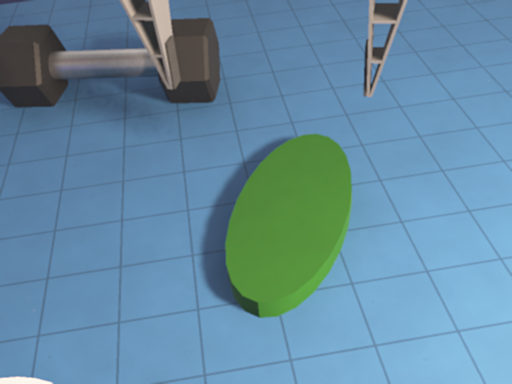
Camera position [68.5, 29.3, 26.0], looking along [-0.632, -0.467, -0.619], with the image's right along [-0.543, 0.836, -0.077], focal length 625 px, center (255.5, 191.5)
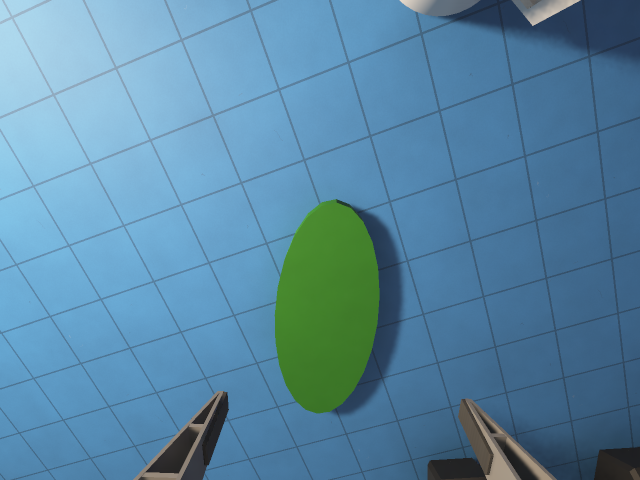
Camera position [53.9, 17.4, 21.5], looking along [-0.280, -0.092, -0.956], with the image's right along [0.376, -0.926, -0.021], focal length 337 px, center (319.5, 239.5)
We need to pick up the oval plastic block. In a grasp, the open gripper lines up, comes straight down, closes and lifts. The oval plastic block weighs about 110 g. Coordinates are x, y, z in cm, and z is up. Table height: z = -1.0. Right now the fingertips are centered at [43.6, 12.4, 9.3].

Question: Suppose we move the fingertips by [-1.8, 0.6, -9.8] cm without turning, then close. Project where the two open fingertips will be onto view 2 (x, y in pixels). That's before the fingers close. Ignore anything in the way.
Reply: [250, 316] and [390, 320]

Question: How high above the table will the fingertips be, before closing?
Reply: 0.5 cm

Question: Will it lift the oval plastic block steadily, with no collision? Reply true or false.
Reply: true
